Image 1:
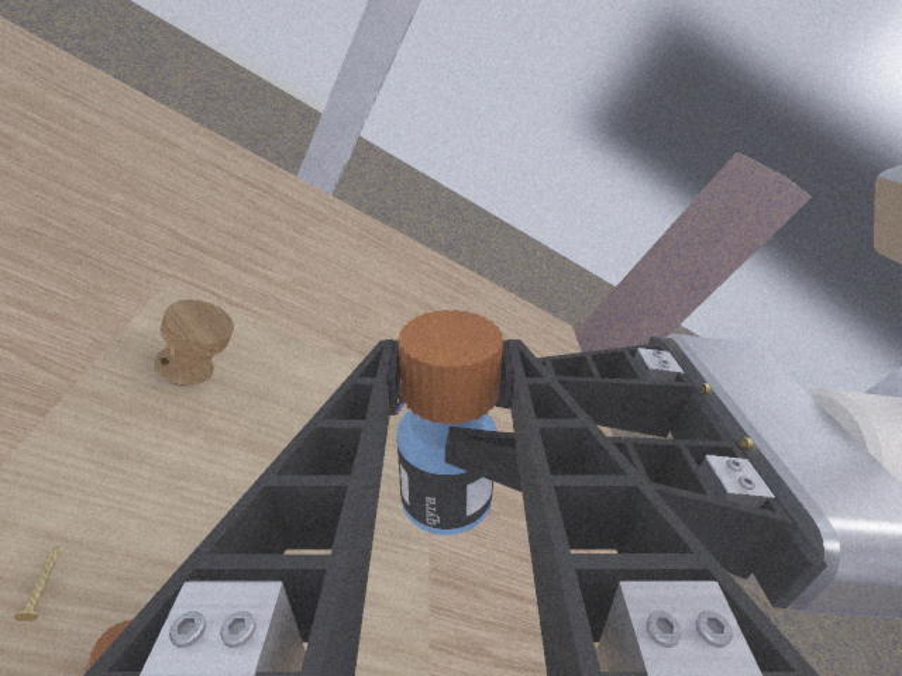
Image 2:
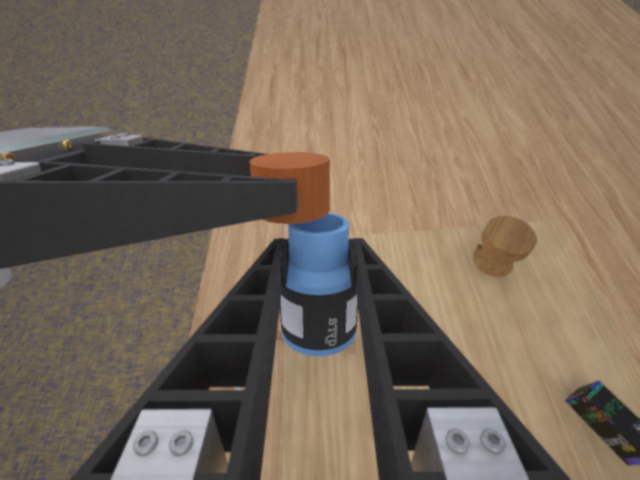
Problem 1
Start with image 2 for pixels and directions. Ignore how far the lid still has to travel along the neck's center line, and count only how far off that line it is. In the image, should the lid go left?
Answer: No
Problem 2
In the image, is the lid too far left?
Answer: Yes
